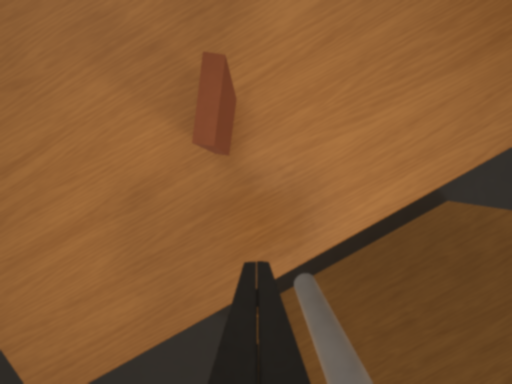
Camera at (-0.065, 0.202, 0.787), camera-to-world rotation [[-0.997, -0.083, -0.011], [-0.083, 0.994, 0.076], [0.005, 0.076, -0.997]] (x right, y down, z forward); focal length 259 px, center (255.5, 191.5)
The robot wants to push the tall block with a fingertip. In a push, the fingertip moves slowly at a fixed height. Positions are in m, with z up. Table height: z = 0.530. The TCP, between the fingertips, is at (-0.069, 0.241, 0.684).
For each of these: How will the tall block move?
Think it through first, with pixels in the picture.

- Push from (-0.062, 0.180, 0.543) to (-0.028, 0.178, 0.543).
Center of mass: (219, 116)
Path: (253, 147) to (217, 142)
Looking along the push, its line passes 0.017 m left of the center of mass.
Pushing on the left turns it clockwise.
Answer: It slides, and turns clockwise by about 30° (seen from above).
